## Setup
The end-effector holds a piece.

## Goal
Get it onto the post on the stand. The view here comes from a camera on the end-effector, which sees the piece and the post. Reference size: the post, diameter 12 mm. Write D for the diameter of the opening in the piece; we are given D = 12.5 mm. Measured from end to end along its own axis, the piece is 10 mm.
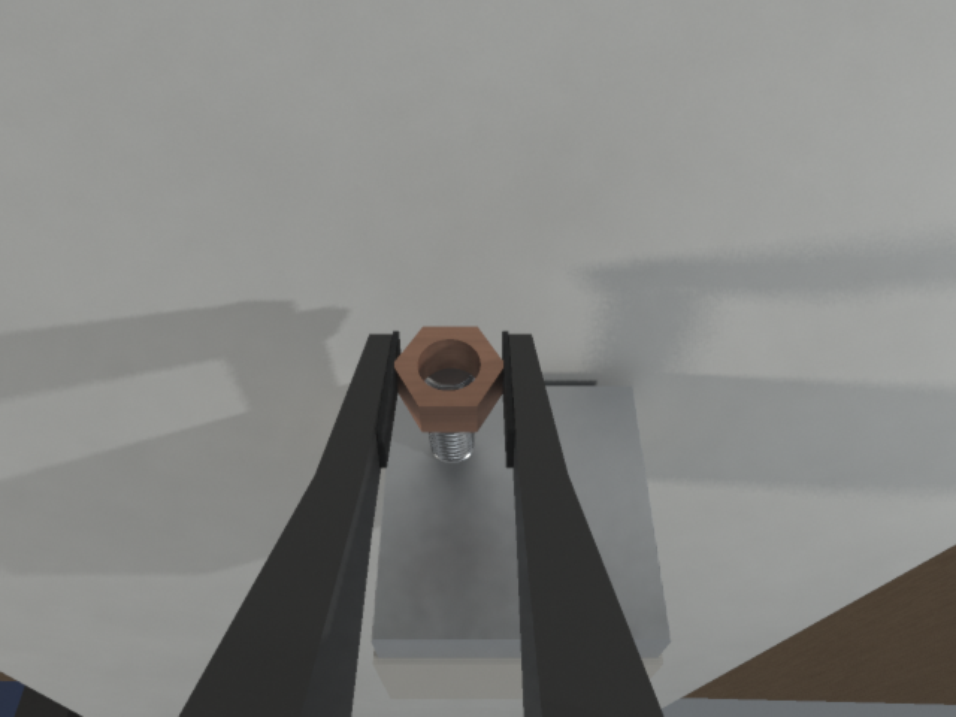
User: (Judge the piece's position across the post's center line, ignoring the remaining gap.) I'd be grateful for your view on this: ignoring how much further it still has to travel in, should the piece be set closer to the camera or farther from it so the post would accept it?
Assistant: farther
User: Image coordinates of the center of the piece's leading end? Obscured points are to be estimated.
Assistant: (450, 392)
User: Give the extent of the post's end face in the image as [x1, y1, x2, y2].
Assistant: [421, 342, 474, 385]
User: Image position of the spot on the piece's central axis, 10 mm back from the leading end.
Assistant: (449, 364)
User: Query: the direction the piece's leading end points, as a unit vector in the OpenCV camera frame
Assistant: [0.00, 0.59, 0.81]
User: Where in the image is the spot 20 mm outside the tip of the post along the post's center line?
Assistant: (444, 303)
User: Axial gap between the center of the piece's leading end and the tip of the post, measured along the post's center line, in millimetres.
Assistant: 2 mm
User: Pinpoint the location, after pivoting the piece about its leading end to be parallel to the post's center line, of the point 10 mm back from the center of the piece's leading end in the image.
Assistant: (449, 365)
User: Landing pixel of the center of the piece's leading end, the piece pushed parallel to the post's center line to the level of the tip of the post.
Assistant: (450, 396)
